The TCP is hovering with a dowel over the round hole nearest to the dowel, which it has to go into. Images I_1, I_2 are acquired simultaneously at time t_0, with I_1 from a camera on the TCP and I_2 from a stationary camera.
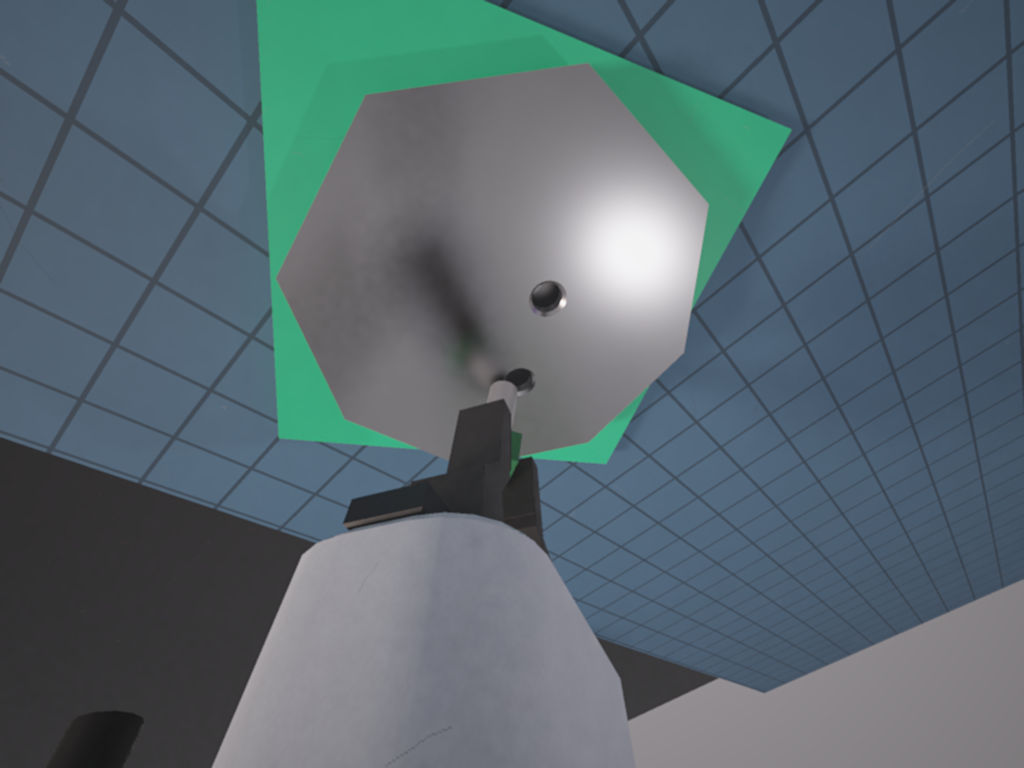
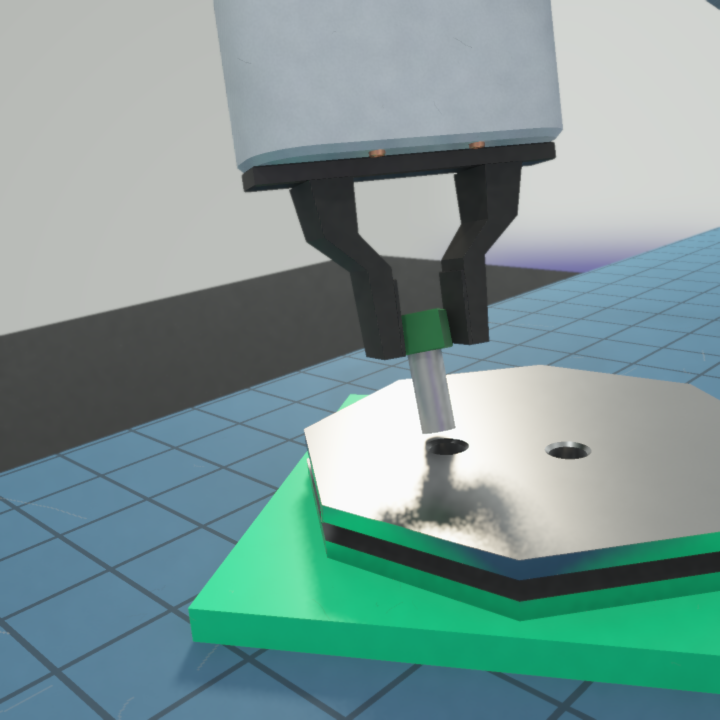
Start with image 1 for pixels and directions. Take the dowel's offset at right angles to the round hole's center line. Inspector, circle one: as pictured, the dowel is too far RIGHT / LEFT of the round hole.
Left

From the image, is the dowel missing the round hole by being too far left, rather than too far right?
Yes

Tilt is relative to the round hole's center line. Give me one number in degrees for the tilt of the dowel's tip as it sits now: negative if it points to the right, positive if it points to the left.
-17.9°

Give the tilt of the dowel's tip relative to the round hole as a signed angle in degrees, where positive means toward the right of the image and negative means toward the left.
+17.9°
